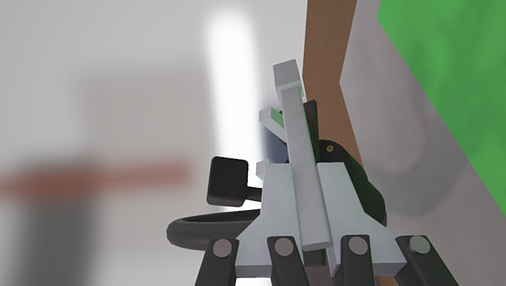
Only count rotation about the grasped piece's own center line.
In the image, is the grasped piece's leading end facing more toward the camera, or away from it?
Away
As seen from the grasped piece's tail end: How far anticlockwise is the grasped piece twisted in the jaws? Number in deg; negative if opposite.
+17.2
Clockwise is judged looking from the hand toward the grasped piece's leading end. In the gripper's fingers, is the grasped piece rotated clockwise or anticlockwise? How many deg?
Anticlockwise, 17.2°
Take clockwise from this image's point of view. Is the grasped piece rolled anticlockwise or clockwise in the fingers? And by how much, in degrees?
Anticlockwise, 17.2°
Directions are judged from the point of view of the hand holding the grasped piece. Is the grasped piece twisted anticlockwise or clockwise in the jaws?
Anticlockwise
